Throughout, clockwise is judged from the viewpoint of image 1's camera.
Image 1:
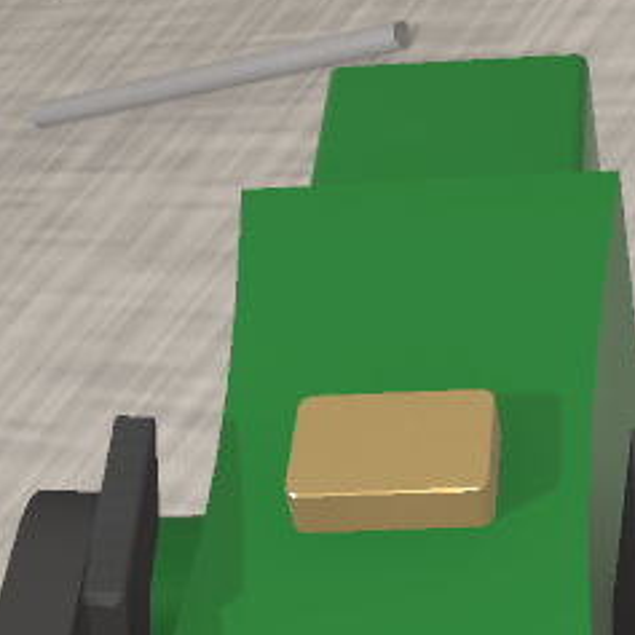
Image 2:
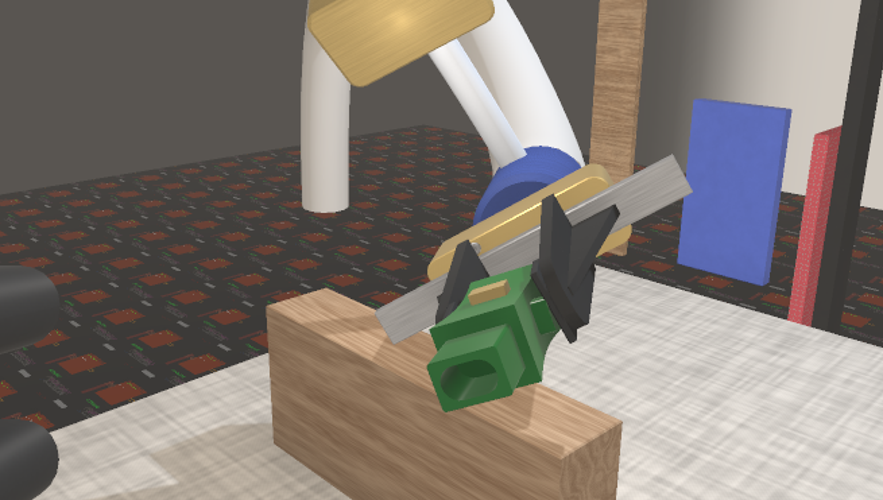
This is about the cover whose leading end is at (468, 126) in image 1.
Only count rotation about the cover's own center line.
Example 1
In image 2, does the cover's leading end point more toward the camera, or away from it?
toward

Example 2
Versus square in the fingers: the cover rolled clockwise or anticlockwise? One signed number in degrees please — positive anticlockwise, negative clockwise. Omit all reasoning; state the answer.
+9.4

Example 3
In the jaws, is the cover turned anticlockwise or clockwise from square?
anticlockwise
